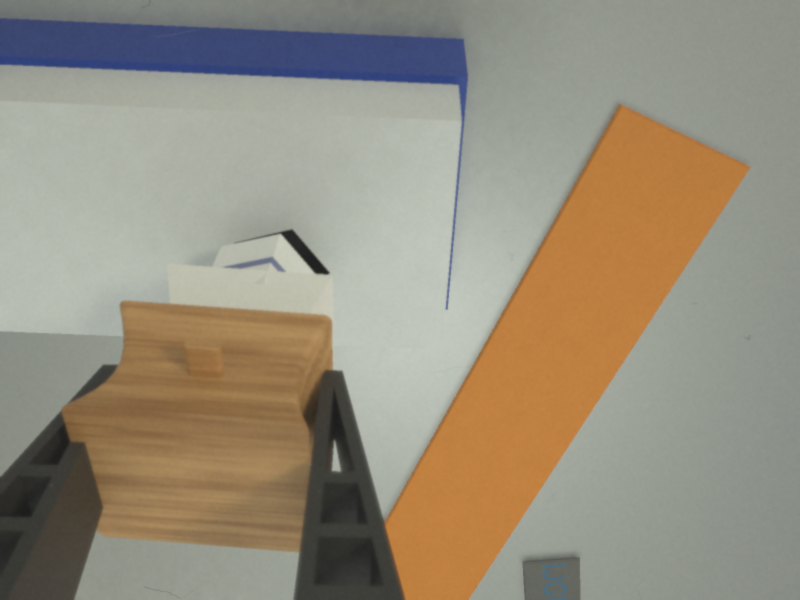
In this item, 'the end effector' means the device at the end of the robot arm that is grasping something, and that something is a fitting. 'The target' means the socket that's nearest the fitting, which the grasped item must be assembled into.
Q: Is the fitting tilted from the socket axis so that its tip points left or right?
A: Right

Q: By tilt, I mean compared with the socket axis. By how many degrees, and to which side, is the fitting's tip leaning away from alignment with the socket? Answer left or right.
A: 2 degrees, right

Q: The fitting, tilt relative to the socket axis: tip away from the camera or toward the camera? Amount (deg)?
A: Toward, 2 degrees

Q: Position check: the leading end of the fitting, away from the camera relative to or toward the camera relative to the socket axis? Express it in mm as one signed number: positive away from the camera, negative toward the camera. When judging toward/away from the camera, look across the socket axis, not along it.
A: -2.7

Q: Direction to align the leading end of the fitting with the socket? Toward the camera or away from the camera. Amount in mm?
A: Away, 2.7 mm

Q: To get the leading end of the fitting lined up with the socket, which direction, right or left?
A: Right

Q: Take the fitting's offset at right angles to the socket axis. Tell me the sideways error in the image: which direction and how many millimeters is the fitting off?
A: Left, 1.8 mm

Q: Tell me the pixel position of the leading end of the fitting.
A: (267, 273)

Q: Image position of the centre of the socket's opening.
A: (278, 270)

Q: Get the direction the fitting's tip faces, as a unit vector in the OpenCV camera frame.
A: [0.07, -0.61, 0.79]

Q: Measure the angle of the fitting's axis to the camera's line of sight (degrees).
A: 37 degrees

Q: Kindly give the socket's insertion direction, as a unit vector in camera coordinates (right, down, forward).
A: [0.02, -0.59, 0.80]

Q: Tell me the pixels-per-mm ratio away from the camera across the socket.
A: 4.3

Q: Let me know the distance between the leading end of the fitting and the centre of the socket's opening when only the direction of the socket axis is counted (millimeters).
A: 5.6 mm

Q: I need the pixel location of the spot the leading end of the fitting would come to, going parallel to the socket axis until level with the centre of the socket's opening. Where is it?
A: (272, 256)

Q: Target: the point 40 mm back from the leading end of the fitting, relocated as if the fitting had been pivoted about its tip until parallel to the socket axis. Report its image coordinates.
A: (226, 427)
